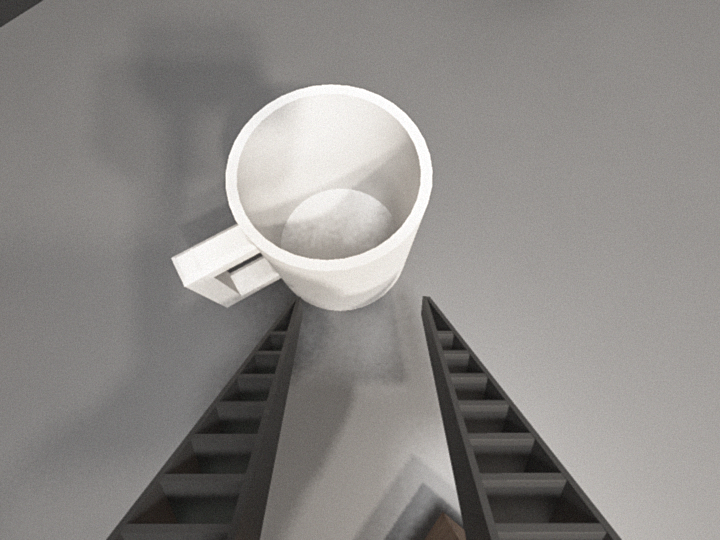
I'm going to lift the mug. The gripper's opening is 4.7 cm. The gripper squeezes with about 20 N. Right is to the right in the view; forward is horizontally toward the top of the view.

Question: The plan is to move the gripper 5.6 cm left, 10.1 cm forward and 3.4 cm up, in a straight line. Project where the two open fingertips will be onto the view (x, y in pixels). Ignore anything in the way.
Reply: [150, 25] and [274, 24]

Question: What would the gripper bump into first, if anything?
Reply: The mug

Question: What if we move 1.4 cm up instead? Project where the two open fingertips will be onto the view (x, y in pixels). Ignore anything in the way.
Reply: [296, 299] and [427, 298]
